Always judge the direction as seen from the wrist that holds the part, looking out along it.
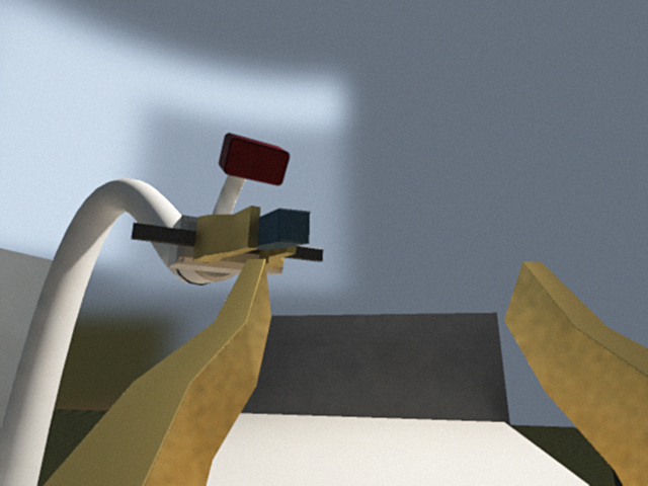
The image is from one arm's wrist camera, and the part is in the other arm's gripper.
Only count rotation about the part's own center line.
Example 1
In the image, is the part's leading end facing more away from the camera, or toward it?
Toward
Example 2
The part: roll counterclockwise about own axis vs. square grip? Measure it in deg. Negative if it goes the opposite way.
-4
